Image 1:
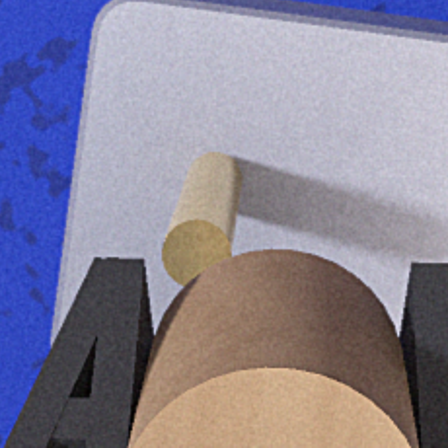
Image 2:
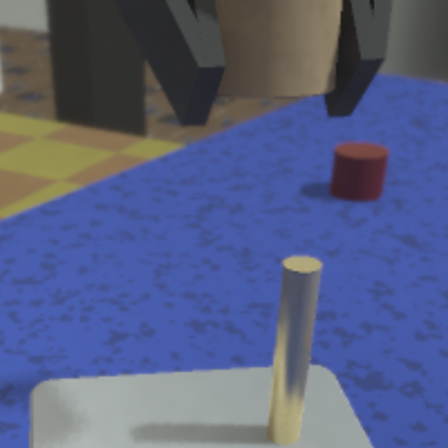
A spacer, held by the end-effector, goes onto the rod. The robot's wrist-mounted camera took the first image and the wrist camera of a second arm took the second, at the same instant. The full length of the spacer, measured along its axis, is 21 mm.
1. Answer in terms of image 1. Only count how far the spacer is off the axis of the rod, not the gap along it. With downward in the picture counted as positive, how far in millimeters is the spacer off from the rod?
+2 mm
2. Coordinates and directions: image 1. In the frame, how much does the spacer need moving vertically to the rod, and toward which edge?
2 mm, toward the top edge
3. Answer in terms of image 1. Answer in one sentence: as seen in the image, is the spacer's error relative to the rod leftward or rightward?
Its error is rightward.
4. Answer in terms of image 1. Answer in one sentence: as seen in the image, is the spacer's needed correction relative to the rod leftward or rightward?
Its needed correction is leftward.
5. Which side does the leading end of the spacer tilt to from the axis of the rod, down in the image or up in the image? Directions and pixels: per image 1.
up
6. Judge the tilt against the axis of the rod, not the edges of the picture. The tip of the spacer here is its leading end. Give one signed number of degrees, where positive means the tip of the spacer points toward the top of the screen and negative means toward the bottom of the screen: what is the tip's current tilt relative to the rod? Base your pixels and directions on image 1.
6
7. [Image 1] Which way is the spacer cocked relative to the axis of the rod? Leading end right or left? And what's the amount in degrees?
0°
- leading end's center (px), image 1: [276, 369]
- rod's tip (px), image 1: [196, 254]
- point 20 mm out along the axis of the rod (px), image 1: [181, 314]
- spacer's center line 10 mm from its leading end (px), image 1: [274, 430]
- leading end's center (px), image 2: [267, 90]
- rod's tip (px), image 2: [302, 263]
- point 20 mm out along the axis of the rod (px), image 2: [316, 142]
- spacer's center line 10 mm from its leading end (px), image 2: [271, 12]
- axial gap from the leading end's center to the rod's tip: 27 mm
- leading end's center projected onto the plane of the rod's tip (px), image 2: [255, 263]
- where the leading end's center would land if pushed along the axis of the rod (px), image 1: [278, 275]
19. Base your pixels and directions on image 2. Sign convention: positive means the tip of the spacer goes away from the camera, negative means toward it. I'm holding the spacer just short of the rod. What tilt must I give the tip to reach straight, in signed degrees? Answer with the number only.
6
